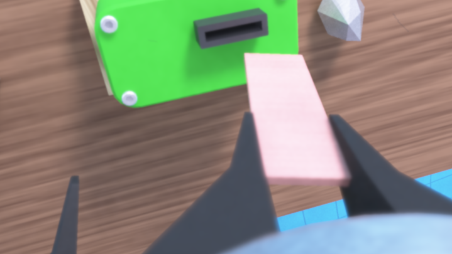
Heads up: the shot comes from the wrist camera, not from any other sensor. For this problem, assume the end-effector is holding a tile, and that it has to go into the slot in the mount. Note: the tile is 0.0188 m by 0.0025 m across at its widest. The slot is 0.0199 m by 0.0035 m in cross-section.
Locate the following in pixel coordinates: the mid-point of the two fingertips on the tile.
[289, 122]

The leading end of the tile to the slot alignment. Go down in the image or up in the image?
up

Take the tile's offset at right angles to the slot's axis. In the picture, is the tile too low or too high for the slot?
It's too low in the picture.

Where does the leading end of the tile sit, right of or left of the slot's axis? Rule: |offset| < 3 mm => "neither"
right

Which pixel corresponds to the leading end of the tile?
[272, 57]

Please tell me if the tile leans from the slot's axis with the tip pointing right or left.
right

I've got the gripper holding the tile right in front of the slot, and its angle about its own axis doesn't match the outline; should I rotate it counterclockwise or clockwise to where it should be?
Rotate it 9° counterclockwise.

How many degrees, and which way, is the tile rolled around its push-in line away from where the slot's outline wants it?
9° clockwise.

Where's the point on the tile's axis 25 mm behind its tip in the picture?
[282, 95]

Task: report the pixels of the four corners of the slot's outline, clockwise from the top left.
[204, 32], [261, 20], [262, 30], [206, 42]

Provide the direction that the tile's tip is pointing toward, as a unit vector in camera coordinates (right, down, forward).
[0.00, -0.56, 0.83]

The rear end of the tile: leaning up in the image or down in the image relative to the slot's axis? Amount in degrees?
5° down

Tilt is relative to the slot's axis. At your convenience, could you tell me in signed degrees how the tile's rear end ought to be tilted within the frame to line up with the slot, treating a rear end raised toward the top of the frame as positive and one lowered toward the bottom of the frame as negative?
+5°

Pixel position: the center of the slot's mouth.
[234, 31]

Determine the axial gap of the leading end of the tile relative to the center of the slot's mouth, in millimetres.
9.6

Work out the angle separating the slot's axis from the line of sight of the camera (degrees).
23

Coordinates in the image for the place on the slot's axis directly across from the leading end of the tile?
[242, 40]

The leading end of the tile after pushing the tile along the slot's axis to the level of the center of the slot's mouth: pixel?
[263, 48]

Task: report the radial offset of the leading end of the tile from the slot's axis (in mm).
12.6
